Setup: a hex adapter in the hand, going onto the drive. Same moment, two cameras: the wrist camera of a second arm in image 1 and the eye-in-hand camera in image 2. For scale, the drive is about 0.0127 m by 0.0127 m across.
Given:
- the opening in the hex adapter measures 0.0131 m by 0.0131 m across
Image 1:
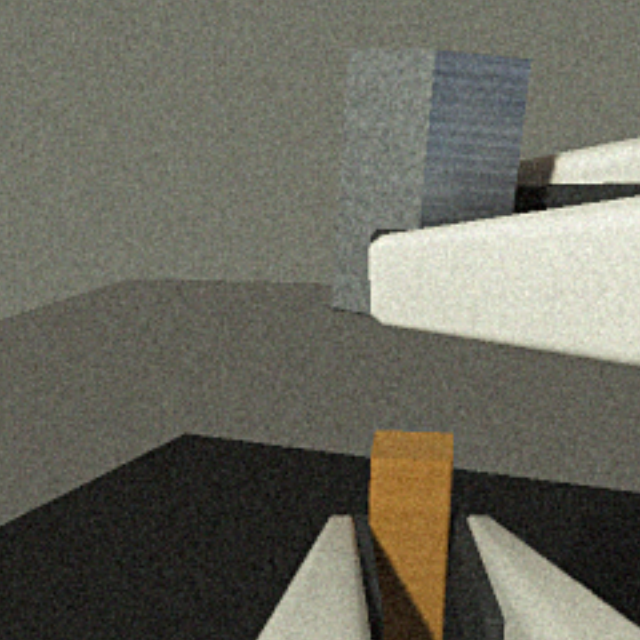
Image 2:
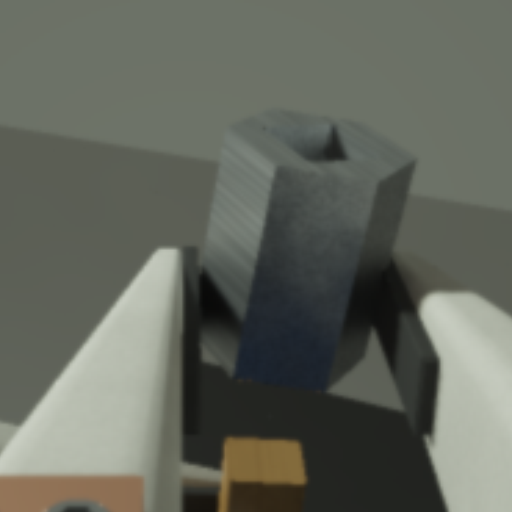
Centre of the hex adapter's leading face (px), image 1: [417, 310]
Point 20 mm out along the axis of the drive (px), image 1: [417, 319]
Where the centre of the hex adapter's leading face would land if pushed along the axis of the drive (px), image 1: [412, 444]
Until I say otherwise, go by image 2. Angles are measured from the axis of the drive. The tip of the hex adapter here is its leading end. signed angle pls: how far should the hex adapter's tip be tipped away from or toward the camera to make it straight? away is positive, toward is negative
-2.6°
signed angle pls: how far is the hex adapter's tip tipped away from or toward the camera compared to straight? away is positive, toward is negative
+2.6°
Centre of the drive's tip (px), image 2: [264, 460]
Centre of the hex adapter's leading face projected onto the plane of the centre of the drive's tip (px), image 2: [264, 460]
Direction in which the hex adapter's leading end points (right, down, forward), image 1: [-0.06, 0.93, 0.36]
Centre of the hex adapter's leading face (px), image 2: [276, 345]
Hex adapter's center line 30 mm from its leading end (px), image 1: [438, 92]
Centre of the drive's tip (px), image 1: [413, 445]
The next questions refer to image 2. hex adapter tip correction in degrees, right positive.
5.6
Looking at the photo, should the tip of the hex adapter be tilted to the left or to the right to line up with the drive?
To the right.
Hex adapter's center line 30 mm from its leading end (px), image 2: [315, 170]
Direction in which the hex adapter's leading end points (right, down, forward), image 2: [-0.15, 0.88, 0.46]
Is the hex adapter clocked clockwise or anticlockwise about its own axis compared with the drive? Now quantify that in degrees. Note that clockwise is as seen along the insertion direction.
Anticlockwise, 27.3 deg
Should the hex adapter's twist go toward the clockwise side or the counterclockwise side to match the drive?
clockwise
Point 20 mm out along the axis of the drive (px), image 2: [275, 353]
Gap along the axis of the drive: 21.3 mm
